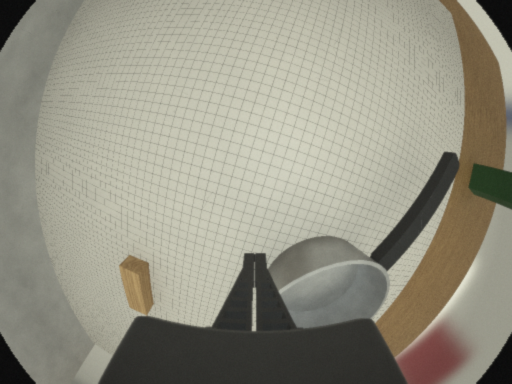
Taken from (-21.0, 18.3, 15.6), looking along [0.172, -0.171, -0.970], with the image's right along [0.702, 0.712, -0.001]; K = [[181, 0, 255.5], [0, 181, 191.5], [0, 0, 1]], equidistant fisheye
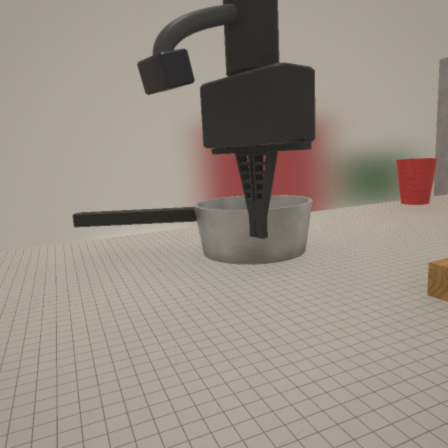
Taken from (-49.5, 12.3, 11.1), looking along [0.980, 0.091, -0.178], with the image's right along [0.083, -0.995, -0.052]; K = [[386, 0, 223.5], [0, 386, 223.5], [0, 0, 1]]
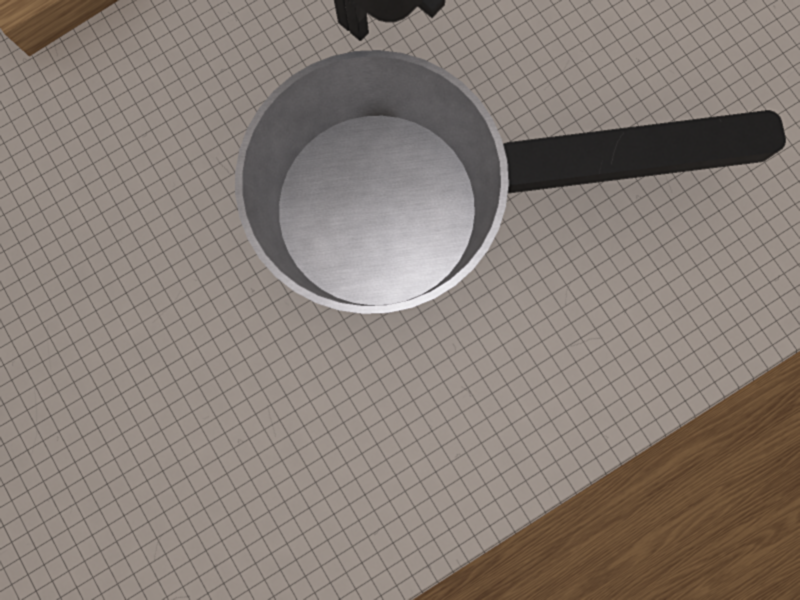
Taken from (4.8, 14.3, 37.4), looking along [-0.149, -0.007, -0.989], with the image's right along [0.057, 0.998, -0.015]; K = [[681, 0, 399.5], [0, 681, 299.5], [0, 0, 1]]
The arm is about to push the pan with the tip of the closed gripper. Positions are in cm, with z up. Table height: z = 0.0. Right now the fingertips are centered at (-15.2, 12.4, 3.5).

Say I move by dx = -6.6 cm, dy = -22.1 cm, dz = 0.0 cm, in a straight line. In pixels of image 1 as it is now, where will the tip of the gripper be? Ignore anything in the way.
(110, 302)

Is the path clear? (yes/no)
yes

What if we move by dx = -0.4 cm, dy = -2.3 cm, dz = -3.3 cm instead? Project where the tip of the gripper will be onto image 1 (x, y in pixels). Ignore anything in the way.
(235, 248)

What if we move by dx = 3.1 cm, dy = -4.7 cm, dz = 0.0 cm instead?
(242, 302)

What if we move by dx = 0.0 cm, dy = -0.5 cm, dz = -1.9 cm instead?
(251, 247)
